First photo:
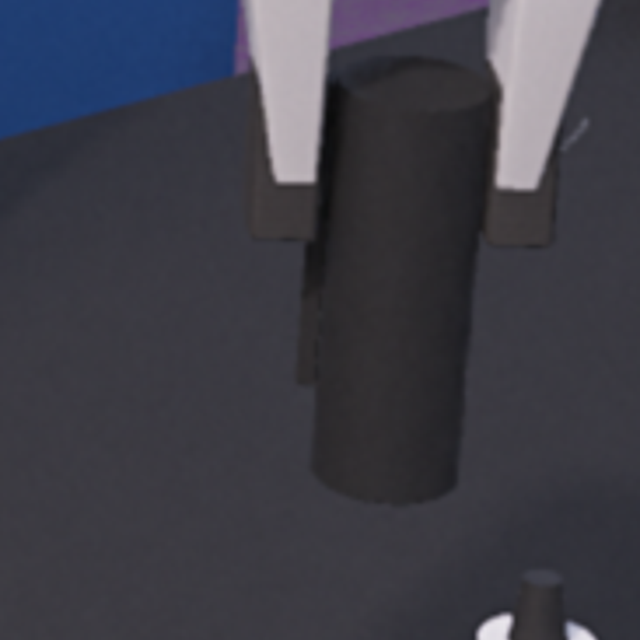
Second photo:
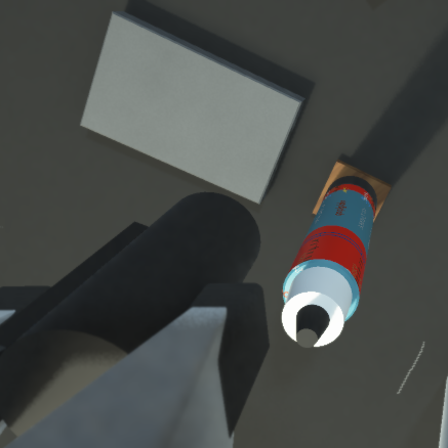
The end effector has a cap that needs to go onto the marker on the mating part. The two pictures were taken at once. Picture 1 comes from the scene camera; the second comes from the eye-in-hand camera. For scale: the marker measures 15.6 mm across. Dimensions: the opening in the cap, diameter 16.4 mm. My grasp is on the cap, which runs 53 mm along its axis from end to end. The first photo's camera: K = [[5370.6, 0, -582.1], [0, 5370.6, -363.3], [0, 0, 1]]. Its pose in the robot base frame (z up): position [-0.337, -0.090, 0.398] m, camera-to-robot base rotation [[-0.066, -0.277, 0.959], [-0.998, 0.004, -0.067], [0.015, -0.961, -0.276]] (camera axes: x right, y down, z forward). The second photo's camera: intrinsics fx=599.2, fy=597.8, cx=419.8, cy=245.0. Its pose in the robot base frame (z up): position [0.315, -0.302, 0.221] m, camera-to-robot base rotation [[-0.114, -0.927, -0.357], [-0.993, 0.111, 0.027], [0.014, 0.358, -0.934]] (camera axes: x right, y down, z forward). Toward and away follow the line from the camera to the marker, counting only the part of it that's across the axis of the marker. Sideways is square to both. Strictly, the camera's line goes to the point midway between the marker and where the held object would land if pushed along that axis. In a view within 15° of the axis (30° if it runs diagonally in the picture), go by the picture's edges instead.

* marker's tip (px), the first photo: (542, 577)
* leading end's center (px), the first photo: (383, 473)
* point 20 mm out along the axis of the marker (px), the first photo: (554, 427)
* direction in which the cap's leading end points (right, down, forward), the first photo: [-0.02, 0.96, 0.29]
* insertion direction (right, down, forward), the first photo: [-0.01, 0.96, 0.28]
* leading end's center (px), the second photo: (213, 236)
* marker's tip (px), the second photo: (306, 338)
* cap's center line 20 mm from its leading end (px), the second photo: (177, 279)
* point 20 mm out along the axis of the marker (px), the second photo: (289, 392)
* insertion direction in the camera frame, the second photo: [-0.01, -0.36, 0.93]
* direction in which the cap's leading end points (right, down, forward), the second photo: [-0.02, -0.37, 0.93]
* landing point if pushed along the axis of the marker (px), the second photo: (216, 233)
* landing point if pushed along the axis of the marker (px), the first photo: (382, 488)

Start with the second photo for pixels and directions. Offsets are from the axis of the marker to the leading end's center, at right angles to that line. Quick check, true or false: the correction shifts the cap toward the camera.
False

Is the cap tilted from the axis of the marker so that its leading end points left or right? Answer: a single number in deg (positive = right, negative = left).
-1

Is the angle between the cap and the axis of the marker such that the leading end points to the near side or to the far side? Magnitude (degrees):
0°
